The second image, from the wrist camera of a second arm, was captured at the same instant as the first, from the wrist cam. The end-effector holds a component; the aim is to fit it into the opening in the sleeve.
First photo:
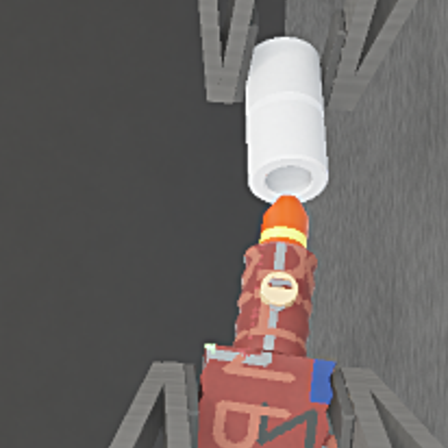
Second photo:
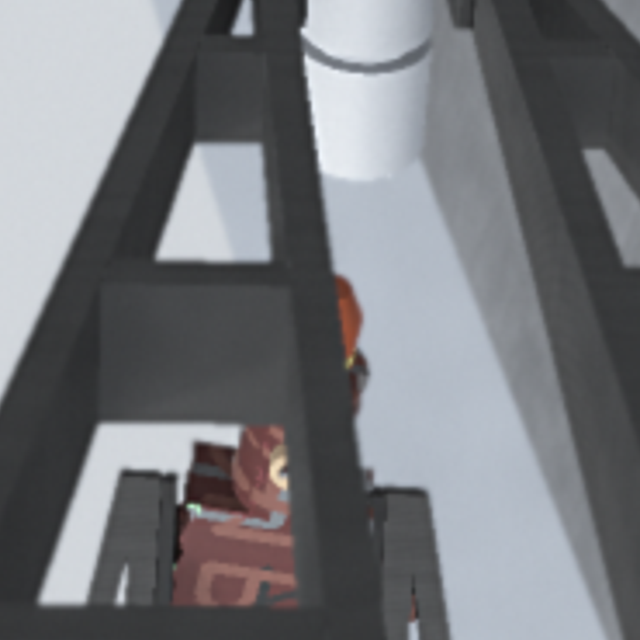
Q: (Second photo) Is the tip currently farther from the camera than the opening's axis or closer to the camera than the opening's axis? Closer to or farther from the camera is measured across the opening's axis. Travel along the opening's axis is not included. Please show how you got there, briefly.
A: The second photo: tip at [334, 286], opening at [355, 142]
The first photo: tip at [288, 200], opening at [288, 181]
Let g be the gap along the axis, d the offset away from the second photo's camera, and s the offset to the right in the second photo
s ≈ -0.9 mm
In the second photo it looks 11.9 mm out along the axis: 0.83 g - 0.56 d = 11.9
In the first photo it looks 2.5 mm out along the axis: 0.78 g + 0.62 d + 0.07 s = 2.5
Solving: g = 9.3 mm, d = -7.5 mm
Answer: closer
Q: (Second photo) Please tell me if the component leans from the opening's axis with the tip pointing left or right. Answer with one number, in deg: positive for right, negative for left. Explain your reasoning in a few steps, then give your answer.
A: Tip at [334, 286]
30 mm back along its center line: [271, 523]
If it were straight, that would be at [317, 558]
The difference has a component of 47.8 px left
At about 11.19 px/mm, that's 47.8 / 11.19 = 4.3 mm
Its rear end leans asin(4.3 / 30) = 8° that way, so its tip points right
Answer: 8
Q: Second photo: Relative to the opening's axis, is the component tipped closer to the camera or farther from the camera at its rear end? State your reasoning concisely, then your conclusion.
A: Tip at [334, 286]
30 mm back along its center line: [271, 523]
If it were straight, that would be at [317, 558]
The difference has a component of 26.0 px farther from the camera
At about 7.96 px/mm, that's 26.0 / 7.96 = 3.3 mm
Its rear end leans asin(3.3 / 30) = 6° that way, so its tip points closer to the camera
Answer: farther
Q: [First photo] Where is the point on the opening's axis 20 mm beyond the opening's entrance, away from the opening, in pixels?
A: [295, 298]
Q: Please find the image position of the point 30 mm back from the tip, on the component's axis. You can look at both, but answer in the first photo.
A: [263, 401]
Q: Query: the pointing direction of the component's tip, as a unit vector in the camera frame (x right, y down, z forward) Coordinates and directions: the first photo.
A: [0.16, -0.90, 0.40]
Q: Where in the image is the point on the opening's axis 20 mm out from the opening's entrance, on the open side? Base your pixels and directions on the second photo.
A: [342, 333]
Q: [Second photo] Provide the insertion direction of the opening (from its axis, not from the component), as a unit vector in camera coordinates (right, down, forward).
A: [0.02, -0.88, -0.47]
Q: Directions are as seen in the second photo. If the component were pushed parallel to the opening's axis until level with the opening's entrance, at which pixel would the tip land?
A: [340, 194]
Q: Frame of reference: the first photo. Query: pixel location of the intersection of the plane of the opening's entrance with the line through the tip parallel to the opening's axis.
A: [285, 147]
